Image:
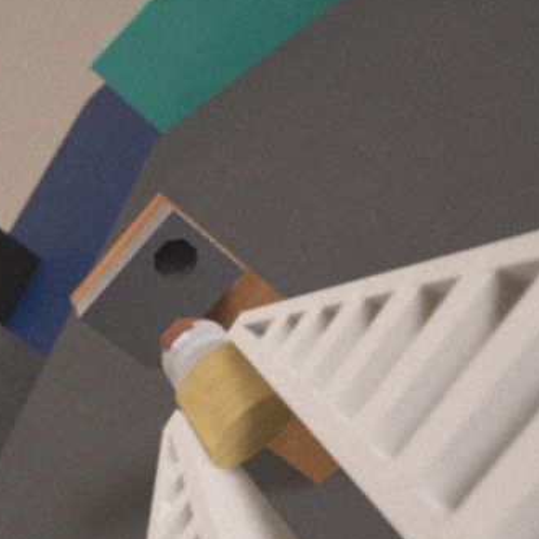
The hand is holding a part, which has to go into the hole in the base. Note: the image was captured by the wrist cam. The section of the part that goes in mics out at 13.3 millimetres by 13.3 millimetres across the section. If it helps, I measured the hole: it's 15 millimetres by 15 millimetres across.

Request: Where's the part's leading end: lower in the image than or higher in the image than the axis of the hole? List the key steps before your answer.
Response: Tip at (187, 342), hole at (175, 260)
Gap along the axis ≈ 69.1 mm
Pushed straight in, it lands at (134, 254)
Its miss has a component of 6.3 px up in the image
Scale that way ≈ 2.78 px/mm
Offset = 6.3 / 2.78 = 2.3 mm
Answer: Higher
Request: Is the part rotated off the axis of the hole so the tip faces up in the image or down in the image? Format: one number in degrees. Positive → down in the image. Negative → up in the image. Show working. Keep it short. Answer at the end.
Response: Tip at (187, 342)
30 mm back along its center line: (224, 389)
If it were straight, that would be at (227, 410)
The difference has a component of 20.2 px up in the image
At about 4.49 px/mm, that's 20.2 / 4.49 = 4.5 mm
Its tail end leans asin(4.5 / 30) = 9° that way, so its tip points down in the image
Answer: 9
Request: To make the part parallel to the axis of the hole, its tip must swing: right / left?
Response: Left
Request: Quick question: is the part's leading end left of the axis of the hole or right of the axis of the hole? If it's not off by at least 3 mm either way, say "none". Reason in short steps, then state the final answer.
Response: Tip at (187, 342), hole at (175, 260)
Gap along the axis ≈ 69.1 mm
Pushed straight in, it lands at (134, 254)
Its miss has a component of 41.2 px left
Scale that way ≈ 2.86 px/mm
Offset = 41.2 / 2.86 = 14.4 mm
Answer: Left
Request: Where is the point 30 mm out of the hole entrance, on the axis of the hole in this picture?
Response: (199, 291)
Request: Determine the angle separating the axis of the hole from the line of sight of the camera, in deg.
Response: 23°
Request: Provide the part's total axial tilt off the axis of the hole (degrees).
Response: 9°
